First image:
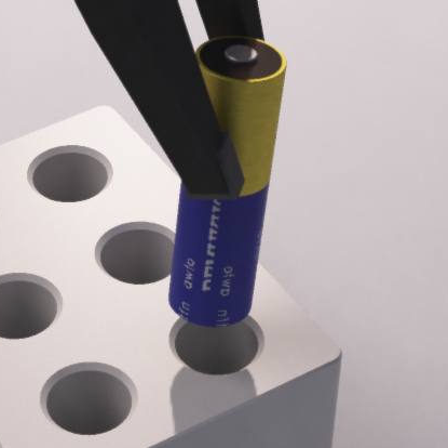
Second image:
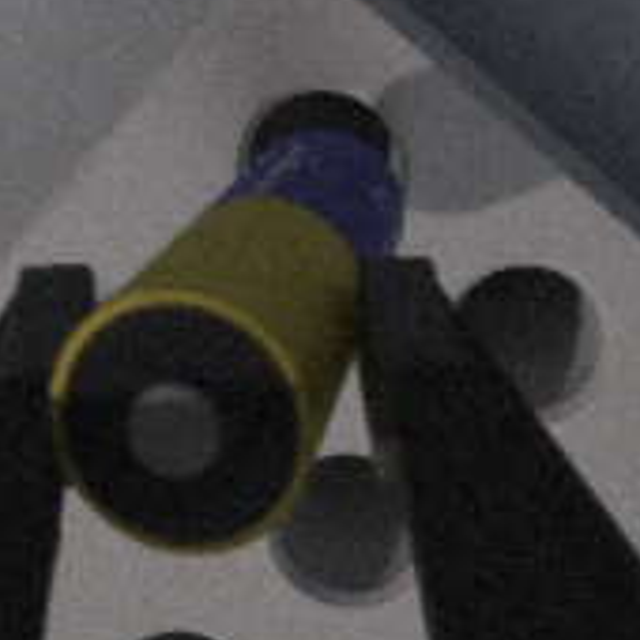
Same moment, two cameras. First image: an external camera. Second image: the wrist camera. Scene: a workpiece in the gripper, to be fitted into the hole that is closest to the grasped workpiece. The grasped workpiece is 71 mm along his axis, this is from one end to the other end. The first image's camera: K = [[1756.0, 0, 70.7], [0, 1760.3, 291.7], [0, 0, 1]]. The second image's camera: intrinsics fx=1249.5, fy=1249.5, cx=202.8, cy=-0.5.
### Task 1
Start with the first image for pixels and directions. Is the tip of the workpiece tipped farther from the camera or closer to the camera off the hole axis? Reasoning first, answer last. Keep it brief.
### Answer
If it were straight, the workpiece would be seen about 44° from end-on
It's seen about 53° from end-on
Its rear end leans 53 - 44 = 9° farther from the camera, so its tip points closer to the camera
Answer: closer

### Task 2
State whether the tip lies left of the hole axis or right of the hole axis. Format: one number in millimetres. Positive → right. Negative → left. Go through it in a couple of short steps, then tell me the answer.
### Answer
Tip at [209, 302], hole at [216, 339]
Gap along the axis ≈ 13.3 mm
Pushed straight in, it lands at [208, 338]
Its miss has a component of 8.1 px left
Scale that way ≈ 3.91 px/mm
Offset = 8.1 / 3.91 = 2.1 mm
Answer: -2.1

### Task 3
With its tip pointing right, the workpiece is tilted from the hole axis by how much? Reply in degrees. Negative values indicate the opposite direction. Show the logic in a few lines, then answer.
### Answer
Tip at [209, 302]
50 mm back along its center line: [231, 132]
If it were straight, that would be at [214, 150]
The difference has a component of 16.5 px right
At about 4.32 px/mm, that's 16.5 / 4.32 = 3.8 mm
Its rear end leans asin(3.8 / 50) = 4° that way, so its tip points left
Answer: -4
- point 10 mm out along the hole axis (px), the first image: [217, 312]
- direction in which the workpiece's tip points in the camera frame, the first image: [-0.05, 0.79, 0.60]
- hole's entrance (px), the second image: [322, 167]
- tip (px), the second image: [324, 208]
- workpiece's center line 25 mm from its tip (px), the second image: [288, 261]
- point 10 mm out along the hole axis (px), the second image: [322, 186]
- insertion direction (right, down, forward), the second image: [0.09, -0.11, 0.99]
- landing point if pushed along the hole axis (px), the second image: [323, 182]

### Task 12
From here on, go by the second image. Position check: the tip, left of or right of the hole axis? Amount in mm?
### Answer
0.2 mm right

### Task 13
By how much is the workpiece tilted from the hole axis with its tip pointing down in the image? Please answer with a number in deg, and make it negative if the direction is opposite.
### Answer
2

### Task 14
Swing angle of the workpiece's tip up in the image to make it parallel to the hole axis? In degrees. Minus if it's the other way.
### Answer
2
